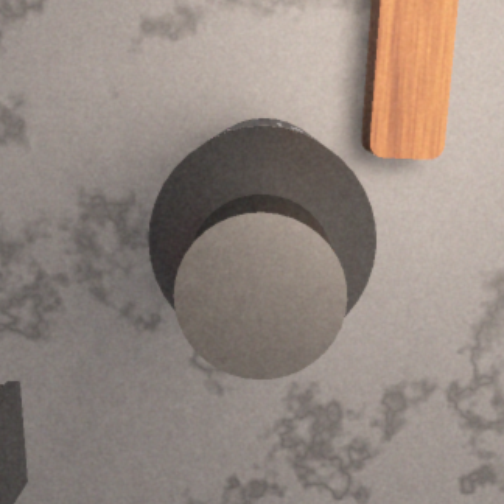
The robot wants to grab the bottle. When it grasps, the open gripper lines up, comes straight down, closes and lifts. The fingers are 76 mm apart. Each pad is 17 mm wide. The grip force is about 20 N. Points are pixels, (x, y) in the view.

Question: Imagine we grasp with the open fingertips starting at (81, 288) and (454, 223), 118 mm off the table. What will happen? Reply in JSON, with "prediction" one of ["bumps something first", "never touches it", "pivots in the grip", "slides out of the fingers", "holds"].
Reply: {"prediction": "holds"}
